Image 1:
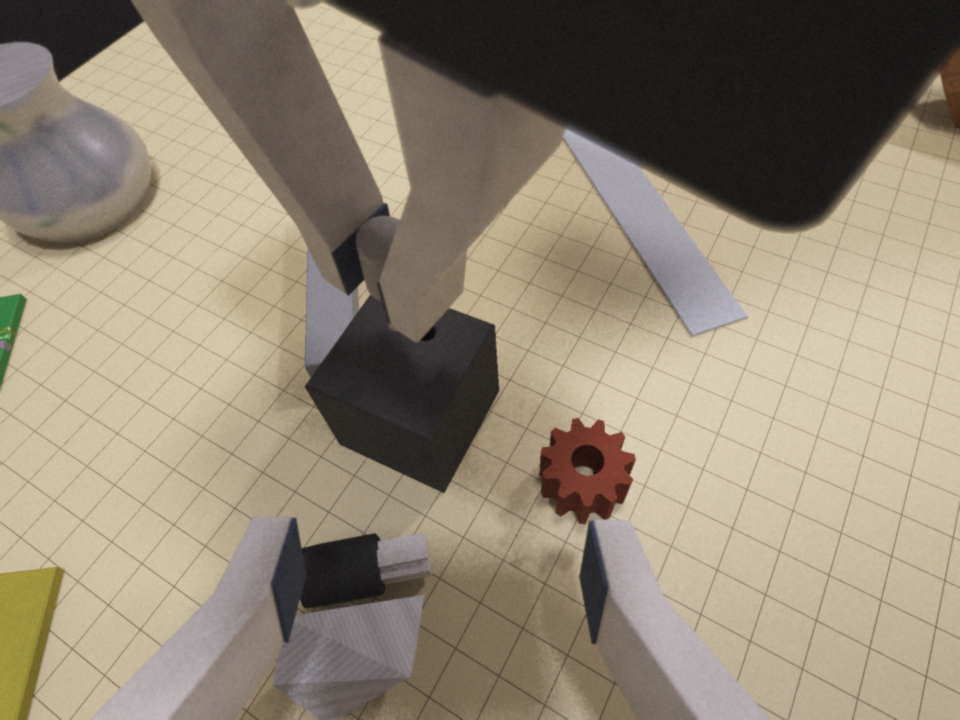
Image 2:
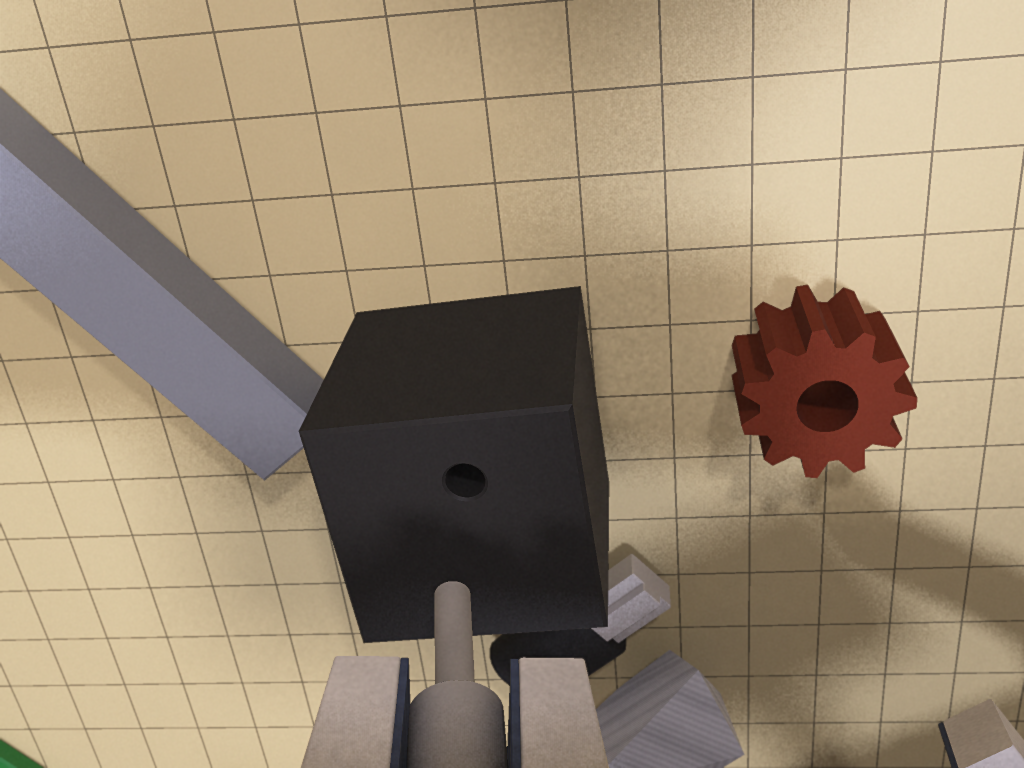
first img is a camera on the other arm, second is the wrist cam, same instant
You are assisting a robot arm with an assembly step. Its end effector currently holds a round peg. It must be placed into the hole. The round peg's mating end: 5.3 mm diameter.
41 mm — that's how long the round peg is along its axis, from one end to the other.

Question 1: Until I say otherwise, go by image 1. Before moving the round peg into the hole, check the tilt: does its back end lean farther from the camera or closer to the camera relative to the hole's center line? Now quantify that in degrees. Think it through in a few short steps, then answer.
Tip at [397, 324]
30 mm back along its center line: [388, 265]
If it were straight, that would be at [376, 253]
The difference has a component of 13.3 px closer to the camera
At about 3.11 px/mm, that's 13.3 / 3.11 = 4.3 mm
Its back end leans asin(4.3 / 30) = 8° that way, so its tip points farther from the camera
Answer: Closer, 8°
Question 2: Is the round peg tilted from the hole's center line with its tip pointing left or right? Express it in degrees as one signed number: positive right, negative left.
-4
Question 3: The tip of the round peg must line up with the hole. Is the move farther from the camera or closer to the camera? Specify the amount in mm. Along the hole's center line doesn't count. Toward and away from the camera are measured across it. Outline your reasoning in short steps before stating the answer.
Image 1: tip at [397, 324], hole at [425, 331]
Image 2: tip at [452, 591], hole at [464, 482]
Let g be the gap along the axis, d the offset away from image 1's camera, and s the offset to the right in image 1
s ≈ -7.3 mm
In image 1 it looks 3.9 mm out along the axis: 0.58 g + 0.81 d + 0.03 s = 3.9
In image 2 it looks 16.0 mm out along the axis: 0.58 g - 0.38 d - 0.72 s = 16.0
Solving: g = 14.9 mm, d = -5.6 mm
Answer: Farther, 5.6 mm
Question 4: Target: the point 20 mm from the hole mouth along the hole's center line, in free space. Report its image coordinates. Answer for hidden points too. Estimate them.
[415, 291]
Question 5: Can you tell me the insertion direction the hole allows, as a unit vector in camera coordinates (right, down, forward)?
[0.07, 0.53, 0.85]
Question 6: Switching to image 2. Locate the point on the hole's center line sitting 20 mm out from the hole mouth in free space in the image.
[447, 564]
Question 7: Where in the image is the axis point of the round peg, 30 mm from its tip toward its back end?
[457, 759]
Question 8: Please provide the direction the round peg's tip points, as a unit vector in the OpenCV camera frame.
[-0.07, -0.52, 0.85]
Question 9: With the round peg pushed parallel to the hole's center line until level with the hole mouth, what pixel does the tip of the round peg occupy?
[464, 530]
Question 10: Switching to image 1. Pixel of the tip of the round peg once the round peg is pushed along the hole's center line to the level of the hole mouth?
[405, 352]
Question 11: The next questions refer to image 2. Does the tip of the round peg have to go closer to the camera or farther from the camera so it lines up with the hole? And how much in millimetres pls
Closer, 9.1 mm
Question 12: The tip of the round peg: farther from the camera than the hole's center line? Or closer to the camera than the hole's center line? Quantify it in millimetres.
Farther, 9.1 mm
